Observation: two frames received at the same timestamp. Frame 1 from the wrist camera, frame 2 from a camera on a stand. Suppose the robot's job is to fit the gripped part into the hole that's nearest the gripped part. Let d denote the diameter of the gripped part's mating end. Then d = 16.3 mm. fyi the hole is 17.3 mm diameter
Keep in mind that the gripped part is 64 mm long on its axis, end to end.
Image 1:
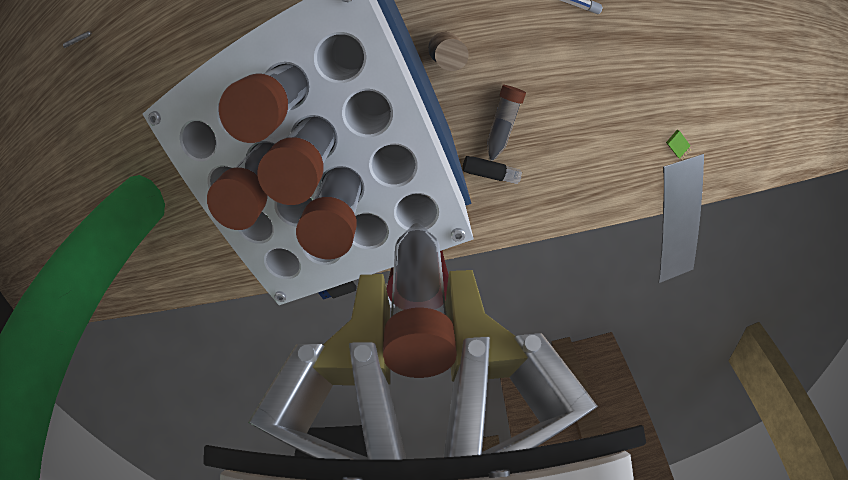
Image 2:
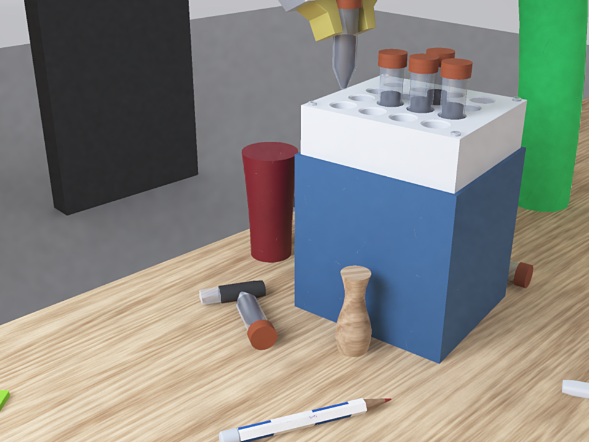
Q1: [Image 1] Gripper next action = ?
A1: It's lined up and straight, so guide it straight in.
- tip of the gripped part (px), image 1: (416, 227)
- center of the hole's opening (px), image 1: (416, 212)
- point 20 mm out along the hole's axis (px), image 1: (417, 239)
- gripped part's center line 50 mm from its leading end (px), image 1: (418, 320)
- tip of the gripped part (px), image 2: (343, 88)
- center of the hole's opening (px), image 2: (343, 105)
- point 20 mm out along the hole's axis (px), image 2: (344, 76)
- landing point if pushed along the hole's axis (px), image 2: (343, 105)
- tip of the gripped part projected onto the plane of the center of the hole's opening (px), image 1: (416, 212)
